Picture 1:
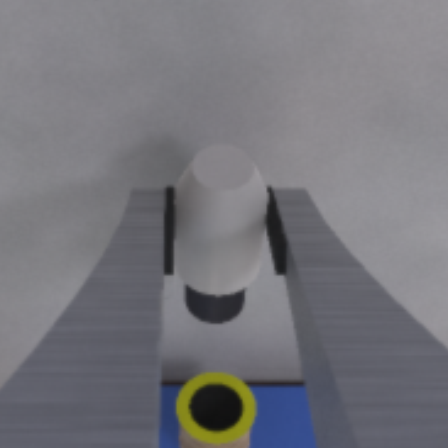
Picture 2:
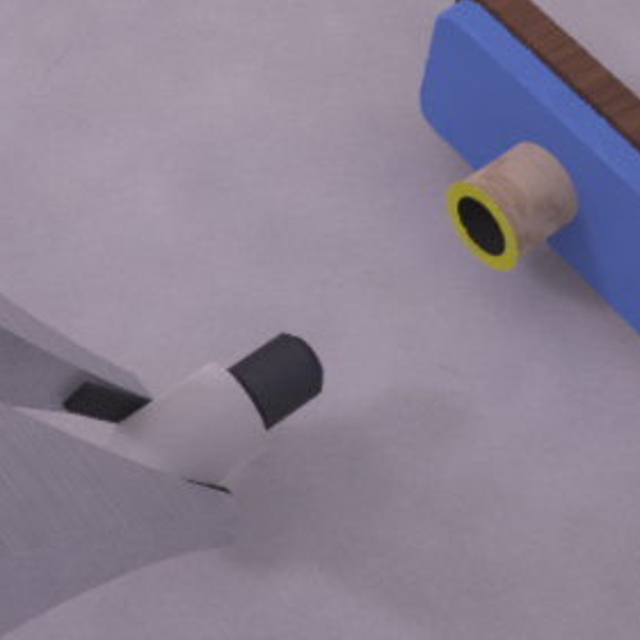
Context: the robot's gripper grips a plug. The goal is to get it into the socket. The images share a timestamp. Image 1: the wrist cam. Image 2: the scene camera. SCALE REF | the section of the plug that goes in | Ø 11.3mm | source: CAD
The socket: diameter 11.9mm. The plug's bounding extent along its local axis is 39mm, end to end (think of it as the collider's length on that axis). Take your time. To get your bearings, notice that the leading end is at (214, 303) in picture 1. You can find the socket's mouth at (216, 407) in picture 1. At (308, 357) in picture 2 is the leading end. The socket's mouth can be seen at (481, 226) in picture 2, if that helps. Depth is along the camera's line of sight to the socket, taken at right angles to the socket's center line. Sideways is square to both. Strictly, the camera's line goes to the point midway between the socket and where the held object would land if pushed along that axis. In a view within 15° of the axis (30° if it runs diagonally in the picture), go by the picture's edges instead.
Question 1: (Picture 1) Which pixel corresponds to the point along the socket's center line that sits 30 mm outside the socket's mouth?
(220, 330)

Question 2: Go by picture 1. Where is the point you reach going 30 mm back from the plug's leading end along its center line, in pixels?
(220, 202)

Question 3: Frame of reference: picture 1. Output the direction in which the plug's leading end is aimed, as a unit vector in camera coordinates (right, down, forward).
[-0.01, 0.69, 0.72]

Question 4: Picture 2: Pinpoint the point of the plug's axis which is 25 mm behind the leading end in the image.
(178, 446)

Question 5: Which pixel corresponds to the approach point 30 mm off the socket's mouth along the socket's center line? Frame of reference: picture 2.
(345, 320)

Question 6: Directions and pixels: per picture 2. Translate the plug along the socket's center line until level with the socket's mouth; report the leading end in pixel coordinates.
(487, 232)

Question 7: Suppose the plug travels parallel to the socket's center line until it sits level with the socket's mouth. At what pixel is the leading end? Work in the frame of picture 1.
(209, 406)

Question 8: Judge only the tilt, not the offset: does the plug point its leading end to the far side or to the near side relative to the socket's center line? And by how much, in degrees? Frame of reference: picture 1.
0°

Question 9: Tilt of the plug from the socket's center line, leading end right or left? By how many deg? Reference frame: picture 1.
Left, 1°

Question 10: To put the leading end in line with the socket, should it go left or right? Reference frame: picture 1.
Right

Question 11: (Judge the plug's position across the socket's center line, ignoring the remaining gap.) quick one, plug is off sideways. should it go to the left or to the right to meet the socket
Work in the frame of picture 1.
to the right
